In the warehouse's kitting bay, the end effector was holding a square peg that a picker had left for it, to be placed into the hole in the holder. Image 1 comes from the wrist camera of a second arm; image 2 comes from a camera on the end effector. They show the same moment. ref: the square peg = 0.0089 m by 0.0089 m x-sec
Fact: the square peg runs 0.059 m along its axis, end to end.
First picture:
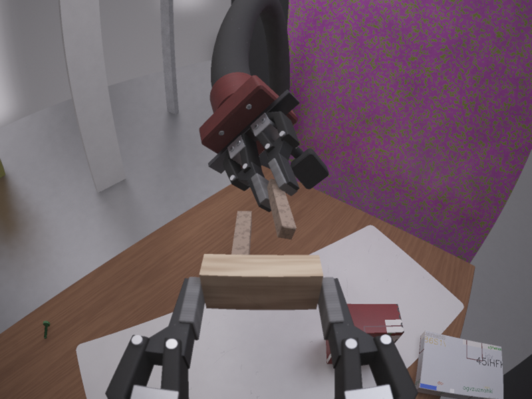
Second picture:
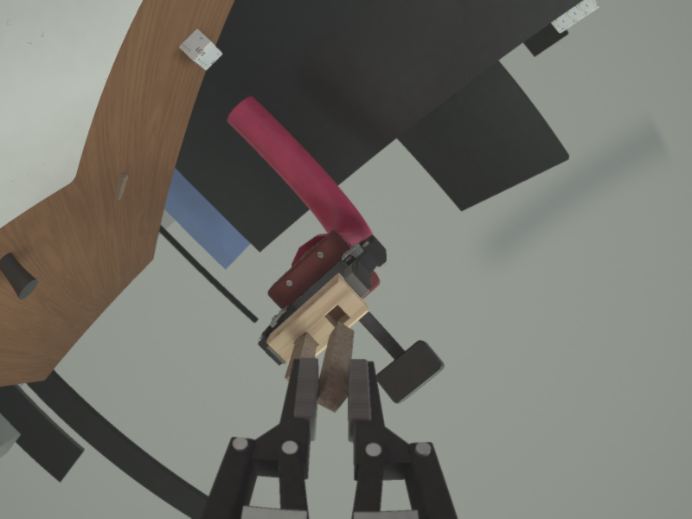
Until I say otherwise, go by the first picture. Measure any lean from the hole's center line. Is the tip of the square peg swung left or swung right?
It's swung right.

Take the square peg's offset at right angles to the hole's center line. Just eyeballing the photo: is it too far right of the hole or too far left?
It's too far right.

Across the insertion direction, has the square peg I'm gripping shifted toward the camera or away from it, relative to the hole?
It has shifted toward the camera.

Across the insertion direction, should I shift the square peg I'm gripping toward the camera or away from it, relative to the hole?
I should shift it away from the camera.
